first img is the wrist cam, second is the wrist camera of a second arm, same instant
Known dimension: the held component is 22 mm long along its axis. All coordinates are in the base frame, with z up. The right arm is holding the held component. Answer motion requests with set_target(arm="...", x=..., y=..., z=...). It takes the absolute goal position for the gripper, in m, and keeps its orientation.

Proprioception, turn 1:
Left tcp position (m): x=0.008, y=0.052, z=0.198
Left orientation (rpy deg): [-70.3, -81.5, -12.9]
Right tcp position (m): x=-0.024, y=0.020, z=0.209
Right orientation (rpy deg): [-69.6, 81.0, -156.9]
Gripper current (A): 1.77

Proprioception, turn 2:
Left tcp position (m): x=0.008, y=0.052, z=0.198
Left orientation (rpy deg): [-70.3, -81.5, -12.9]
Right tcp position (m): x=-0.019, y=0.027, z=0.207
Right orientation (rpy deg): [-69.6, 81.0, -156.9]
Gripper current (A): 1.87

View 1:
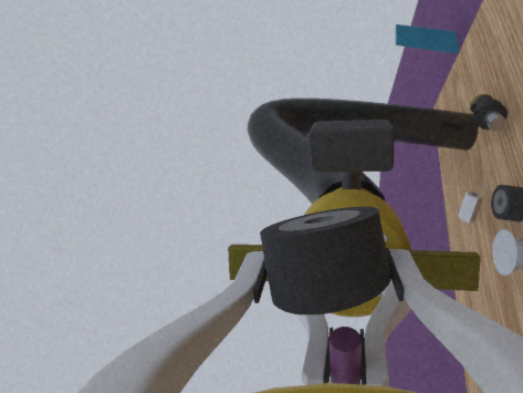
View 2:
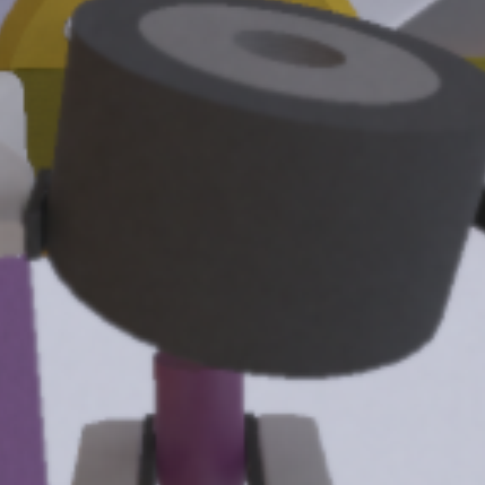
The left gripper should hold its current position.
set_target(arm="left", x=0.008, y=0.052, z=0.198)
